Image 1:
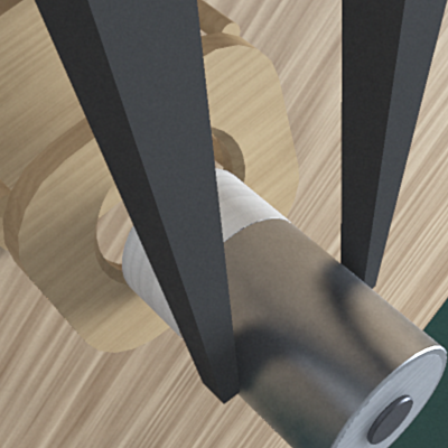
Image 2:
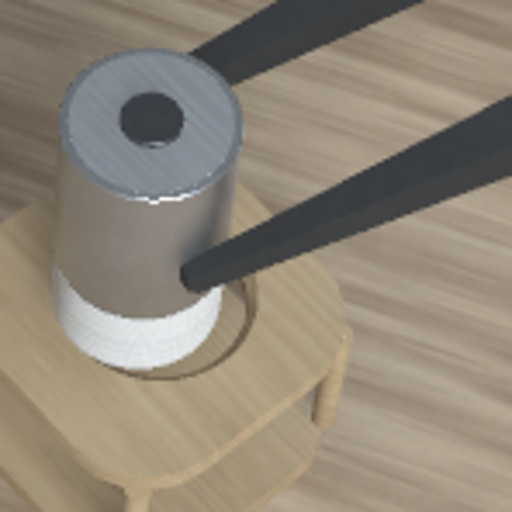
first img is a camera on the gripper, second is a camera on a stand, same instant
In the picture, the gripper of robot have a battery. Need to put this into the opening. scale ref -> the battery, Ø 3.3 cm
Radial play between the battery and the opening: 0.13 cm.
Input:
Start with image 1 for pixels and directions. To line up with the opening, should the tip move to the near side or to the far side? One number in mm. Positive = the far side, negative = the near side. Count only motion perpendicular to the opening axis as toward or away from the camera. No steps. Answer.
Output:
-4.6
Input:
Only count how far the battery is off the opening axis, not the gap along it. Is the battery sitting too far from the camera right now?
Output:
Yes
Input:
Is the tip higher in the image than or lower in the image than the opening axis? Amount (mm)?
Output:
Lower, 2.3 mm
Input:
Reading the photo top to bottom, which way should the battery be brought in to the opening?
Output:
Toward the top
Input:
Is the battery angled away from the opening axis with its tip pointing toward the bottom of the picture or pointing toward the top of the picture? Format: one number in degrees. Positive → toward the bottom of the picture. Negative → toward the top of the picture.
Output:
0
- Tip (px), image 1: (185, 234)
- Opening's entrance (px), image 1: (174, 210)
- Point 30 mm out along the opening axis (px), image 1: (267, 293)
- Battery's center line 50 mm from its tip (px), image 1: (346, 380)
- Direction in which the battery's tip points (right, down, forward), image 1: [-0.68, -0.61, 0.40]
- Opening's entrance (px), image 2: (158, 292)
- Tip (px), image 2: (136, 295)
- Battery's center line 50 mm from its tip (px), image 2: (148, 155)
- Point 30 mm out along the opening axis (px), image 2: (166, 212)
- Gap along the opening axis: 2.9 mm
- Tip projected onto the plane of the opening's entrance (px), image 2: (135, 302)
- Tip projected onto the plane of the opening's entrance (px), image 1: (176, 226)
